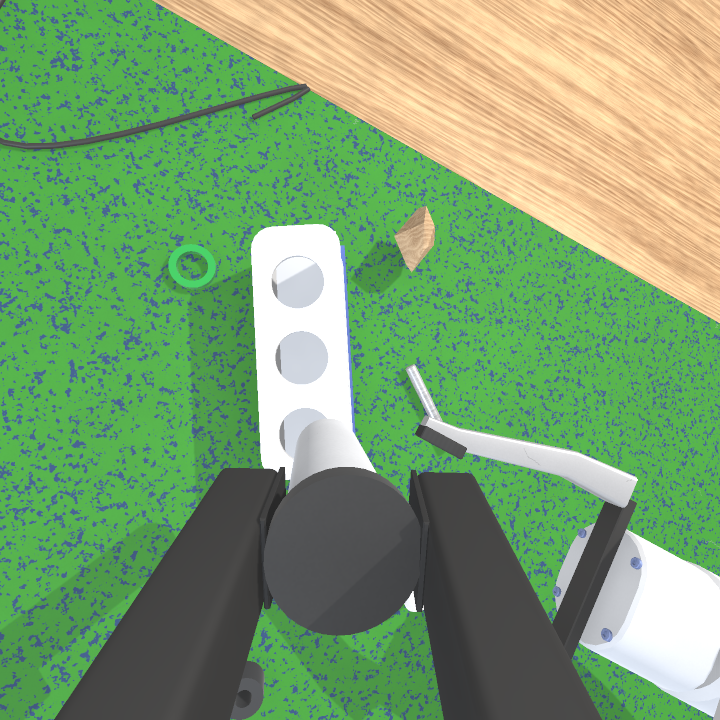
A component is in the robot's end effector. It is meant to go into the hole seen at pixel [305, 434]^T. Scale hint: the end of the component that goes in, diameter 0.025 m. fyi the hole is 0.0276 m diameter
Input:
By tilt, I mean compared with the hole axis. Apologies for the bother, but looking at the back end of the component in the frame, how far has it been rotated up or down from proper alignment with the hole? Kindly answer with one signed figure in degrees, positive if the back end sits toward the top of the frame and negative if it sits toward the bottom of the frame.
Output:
-3°
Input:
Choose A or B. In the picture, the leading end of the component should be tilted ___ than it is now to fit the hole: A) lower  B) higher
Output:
A
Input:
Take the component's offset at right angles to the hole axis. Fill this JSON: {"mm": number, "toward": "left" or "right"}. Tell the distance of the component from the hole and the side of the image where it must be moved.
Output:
{"mm": 14.4, "toward": "left"}
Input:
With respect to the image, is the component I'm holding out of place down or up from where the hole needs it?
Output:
up
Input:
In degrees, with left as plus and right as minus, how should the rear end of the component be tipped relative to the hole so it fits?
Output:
+7°
